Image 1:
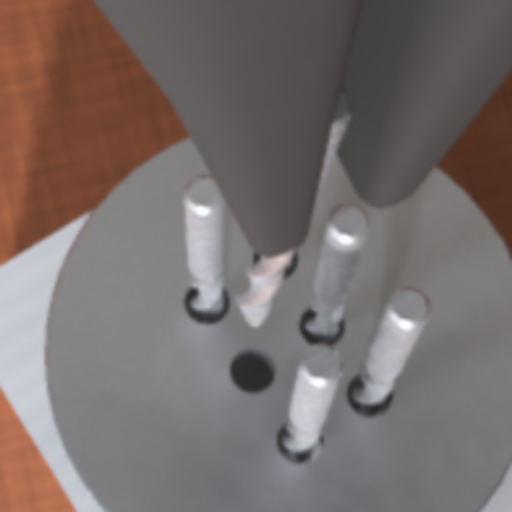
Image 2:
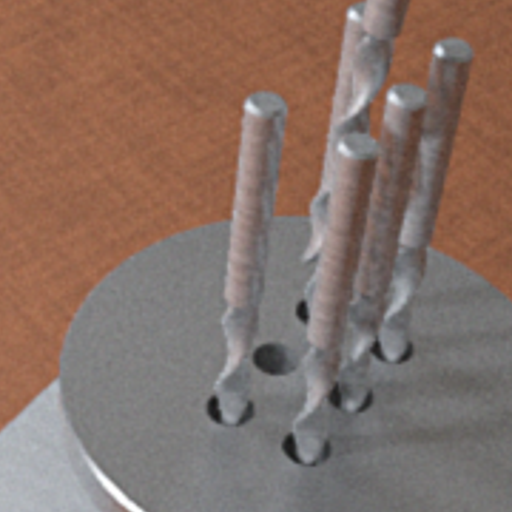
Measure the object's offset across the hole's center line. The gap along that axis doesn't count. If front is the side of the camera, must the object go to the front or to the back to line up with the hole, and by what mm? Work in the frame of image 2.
To the front, 2.8 mm.
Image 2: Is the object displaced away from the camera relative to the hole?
Yes
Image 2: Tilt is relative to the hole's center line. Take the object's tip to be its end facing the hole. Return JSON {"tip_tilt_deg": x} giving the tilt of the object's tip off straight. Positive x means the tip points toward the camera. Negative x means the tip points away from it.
{"tip_tilt_deg": -3}
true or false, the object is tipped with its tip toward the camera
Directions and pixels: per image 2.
false
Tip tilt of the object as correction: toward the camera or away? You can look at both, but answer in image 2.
As correction, the tip should be tilted 3° toward the camera.
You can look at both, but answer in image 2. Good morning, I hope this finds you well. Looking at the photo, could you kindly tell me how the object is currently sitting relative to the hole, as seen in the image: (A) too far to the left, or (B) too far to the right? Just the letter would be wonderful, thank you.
B
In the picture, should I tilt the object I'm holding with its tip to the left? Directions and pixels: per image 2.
No
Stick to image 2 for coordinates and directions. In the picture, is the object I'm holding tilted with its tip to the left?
Yes
